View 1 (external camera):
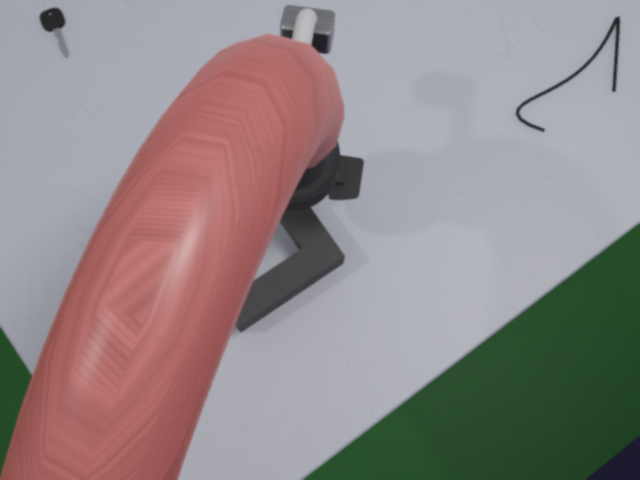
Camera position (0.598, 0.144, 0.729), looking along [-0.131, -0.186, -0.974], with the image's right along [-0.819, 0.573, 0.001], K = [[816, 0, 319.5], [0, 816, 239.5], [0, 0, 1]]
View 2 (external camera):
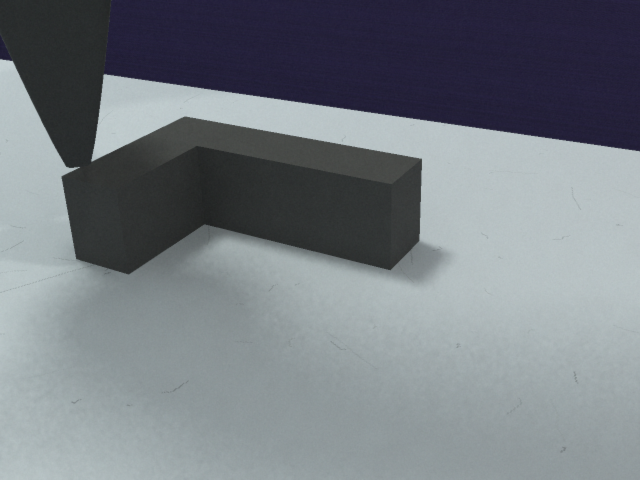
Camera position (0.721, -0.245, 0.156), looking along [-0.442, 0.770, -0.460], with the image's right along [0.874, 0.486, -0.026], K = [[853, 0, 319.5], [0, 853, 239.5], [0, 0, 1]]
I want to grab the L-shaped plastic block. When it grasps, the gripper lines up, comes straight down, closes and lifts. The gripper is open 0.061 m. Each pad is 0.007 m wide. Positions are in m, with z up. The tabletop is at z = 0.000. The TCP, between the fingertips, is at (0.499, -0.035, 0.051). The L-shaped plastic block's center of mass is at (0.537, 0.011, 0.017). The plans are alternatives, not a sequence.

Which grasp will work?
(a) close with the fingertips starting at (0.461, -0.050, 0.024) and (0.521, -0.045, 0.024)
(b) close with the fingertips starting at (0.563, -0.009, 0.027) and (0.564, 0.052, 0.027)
(b)

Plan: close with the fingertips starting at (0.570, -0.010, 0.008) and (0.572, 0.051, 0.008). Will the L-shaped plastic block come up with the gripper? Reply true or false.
true

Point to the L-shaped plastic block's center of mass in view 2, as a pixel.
(237, 191)

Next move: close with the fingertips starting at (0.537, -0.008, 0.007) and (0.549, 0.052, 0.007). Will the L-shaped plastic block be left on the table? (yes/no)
no

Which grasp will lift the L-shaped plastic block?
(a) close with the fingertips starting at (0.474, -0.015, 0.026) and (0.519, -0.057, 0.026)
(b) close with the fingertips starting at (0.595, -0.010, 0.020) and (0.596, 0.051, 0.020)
(b)

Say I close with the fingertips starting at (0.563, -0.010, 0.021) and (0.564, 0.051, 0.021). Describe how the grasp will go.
It's held firmly, and lifts cleanly.

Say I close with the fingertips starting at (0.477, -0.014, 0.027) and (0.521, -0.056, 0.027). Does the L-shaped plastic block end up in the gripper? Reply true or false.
false

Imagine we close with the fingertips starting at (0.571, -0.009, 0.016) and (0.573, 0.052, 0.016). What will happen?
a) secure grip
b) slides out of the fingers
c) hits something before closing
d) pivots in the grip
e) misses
a
